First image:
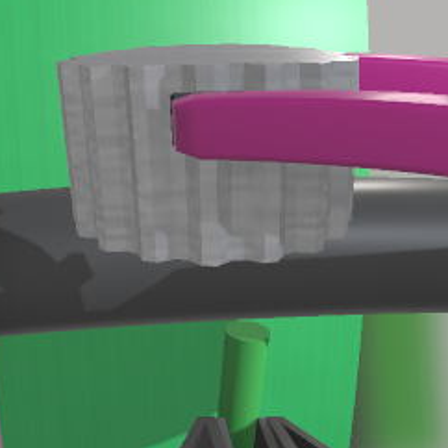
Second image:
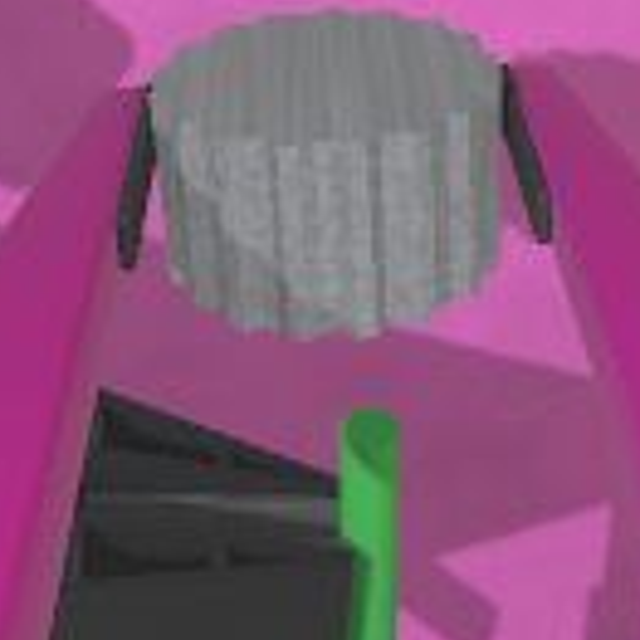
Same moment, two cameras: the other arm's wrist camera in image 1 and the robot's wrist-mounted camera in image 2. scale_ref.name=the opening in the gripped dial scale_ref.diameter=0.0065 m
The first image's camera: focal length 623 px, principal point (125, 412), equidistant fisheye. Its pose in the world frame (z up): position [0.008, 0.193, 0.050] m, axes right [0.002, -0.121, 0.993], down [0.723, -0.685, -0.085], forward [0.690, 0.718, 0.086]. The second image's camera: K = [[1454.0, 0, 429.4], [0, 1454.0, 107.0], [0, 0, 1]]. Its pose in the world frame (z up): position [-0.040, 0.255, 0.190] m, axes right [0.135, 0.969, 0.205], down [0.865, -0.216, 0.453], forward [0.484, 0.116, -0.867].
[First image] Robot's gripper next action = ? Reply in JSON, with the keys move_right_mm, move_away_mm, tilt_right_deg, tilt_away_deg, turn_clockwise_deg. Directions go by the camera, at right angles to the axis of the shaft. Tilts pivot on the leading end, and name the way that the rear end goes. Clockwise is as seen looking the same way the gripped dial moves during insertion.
{"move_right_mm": 5.7, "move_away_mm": 4.2, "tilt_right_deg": 4, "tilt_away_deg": 3, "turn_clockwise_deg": 0}
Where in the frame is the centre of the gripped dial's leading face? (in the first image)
(212, 211)
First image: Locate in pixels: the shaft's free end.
(247, 330)
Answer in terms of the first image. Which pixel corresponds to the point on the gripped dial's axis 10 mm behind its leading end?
(210, 130)
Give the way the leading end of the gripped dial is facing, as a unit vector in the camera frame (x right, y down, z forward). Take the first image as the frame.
[0.08, 0.80, 0.60]
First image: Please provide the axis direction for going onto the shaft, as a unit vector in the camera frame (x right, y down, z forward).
[0.00, 0.82, 0.57]
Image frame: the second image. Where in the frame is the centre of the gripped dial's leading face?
(336, 247)
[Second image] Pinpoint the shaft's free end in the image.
(370, 426)
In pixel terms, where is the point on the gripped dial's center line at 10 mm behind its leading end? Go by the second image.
(331, 157)
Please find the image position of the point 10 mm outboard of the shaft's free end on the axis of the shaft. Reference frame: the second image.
(370, 348)
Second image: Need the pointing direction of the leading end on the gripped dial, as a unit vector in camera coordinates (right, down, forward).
[0.02, 0.91, 0.41]
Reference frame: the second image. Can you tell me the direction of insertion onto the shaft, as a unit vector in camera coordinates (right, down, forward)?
[-0.02, 0.88, 0.48]
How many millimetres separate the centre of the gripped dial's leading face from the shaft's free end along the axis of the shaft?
17.6 mm
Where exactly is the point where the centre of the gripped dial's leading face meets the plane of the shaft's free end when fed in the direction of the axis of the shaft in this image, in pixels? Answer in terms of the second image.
(337, 387)
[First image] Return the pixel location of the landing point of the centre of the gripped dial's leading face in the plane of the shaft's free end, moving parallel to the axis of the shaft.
(204, 340)
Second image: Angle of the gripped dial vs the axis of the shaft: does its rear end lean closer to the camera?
no
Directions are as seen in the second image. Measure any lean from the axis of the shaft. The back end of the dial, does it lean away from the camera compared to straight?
Yes
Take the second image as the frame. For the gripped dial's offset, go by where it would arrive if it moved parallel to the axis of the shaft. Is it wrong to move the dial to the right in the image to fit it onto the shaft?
No
